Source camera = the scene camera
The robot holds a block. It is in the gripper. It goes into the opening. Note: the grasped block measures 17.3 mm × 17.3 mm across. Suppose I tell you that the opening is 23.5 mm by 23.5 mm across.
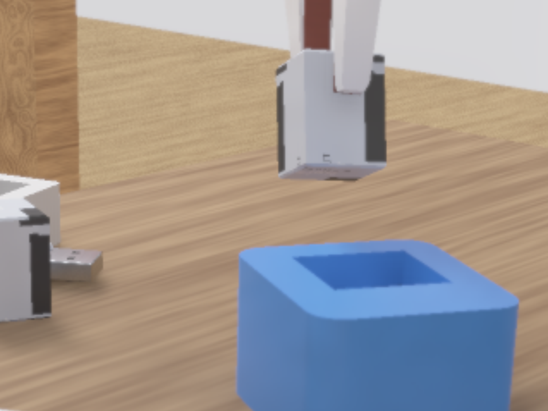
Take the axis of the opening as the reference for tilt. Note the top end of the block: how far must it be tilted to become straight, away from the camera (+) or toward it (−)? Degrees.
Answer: -21°
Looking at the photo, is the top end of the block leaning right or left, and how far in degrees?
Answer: Left, 4°
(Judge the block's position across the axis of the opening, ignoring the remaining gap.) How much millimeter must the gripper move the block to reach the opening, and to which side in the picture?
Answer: 9 mm to the right
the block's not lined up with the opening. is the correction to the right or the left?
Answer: to the right
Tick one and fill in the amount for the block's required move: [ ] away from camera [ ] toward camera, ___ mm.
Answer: Toward camera, 38 mm
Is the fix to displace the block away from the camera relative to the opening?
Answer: No
